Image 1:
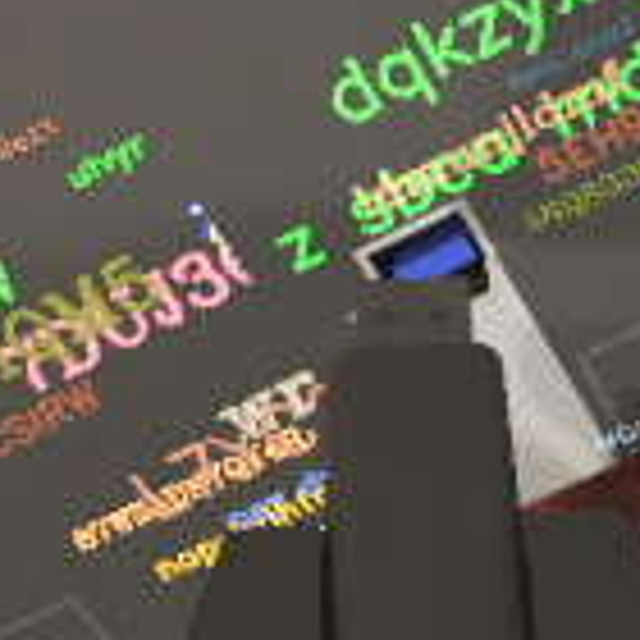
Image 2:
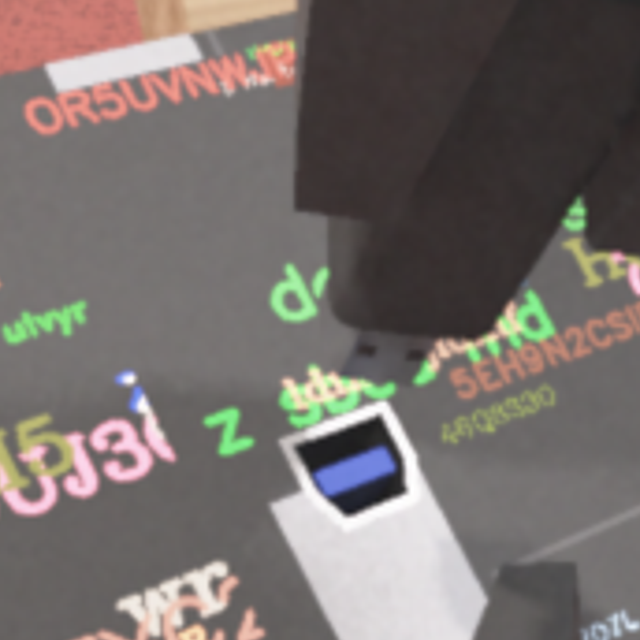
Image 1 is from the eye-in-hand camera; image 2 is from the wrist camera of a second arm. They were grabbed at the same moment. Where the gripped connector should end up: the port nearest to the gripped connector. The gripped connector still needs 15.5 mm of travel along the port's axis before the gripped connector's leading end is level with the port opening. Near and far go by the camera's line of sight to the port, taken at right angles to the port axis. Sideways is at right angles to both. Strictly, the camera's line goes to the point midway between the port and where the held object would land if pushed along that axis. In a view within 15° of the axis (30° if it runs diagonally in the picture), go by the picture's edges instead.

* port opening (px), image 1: (435,269)
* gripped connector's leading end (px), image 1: (413,321)
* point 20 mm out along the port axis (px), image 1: (444,404)
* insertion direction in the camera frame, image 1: [-0.06, -0.55, 0.83]
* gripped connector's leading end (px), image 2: (373,340)
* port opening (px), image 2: (357,467)
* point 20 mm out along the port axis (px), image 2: (414,370)
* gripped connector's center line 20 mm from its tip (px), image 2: (439,210)
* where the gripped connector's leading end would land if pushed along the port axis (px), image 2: (334,418)
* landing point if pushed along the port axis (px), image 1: (408,221)

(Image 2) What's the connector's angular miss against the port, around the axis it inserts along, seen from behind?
26 degrees clockwise

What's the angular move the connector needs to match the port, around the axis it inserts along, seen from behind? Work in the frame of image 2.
26 degrees counterclockwise

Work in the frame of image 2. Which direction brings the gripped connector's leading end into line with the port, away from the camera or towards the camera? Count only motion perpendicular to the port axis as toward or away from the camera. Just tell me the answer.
towards

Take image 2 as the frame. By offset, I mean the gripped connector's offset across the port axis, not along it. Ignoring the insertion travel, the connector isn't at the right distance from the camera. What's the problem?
It's too far from the camera.

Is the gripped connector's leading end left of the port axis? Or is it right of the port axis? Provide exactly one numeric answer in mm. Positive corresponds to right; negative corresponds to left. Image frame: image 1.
-1.9

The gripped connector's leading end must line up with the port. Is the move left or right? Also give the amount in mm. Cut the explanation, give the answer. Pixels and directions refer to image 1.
1.9 mm right
